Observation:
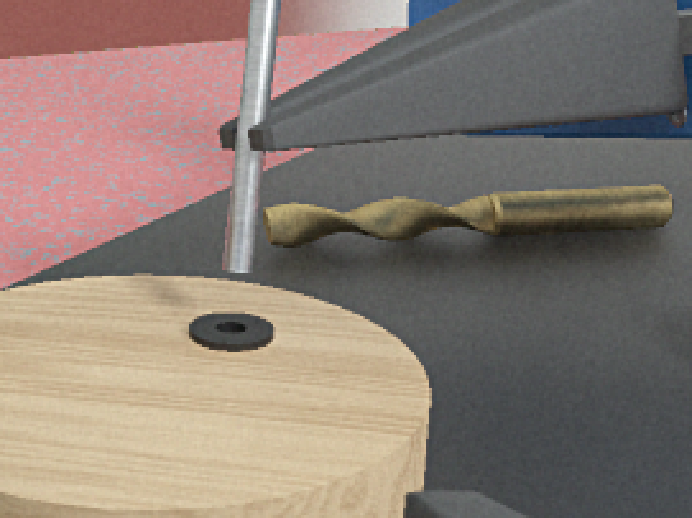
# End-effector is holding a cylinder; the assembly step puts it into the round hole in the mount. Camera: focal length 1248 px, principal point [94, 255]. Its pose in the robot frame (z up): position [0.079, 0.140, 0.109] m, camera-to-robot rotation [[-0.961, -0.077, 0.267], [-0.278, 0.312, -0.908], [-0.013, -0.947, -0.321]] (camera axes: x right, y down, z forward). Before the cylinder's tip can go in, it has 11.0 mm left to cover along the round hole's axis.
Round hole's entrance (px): [231, 327]
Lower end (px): [237, 271]
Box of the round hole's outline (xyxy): [215, 321, 247, 333]
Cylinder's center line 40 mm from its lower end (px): [260, 56]
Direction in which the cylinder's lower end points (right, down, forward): [-0.10, 0.99, 0.06]
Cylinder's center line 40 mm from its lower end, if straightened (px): [242, 57]
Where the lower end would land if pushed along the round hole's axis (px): [235, 326]
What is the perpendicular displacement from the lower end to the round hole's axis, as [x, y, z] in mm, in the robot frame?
[0.7, 0.6, 0.0]
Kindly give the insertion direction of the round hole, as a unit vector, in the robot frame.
[0.00, 0.00, -1.00]
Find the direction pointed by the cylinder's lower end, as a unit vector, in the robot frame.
[0.04, 0.28, -0.96]
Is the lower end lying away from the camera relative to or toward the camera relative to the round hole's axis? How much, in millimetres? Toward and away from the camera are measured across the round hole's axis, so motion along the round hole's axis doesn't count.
Away, 0.5 mm
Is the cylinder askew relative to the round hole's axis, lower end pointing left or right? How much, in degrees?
Left, 4.7°
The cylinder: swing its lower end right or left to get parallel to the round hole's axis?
Right
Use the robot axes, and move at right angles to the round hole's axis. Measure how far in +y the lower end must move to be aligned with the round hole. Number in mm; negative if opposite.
0.6
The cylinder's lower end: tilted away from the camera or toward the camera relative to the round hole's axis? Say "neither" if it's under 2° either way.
Toward
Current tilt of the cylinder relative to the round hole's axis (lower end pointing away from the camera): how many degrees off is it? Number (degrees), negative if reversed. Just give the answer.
-16.0
